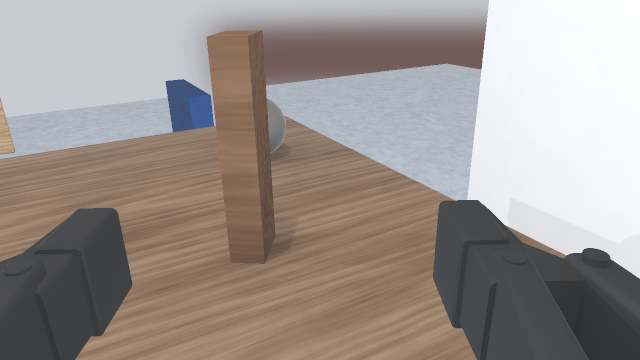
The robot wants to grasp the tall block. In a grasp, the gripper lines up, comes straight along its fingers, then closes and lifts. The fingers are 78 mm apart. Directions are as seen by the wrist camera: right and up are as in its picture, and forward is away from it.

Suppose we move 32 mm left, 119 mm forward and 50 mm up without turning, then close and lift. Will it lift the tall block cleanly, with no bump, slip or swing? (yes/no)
no

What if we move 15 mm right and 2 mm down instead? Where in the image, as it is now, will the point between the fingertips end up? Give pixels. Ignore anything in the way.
[341, 251]

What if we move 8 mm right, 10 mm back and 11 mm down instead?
[310, 301]
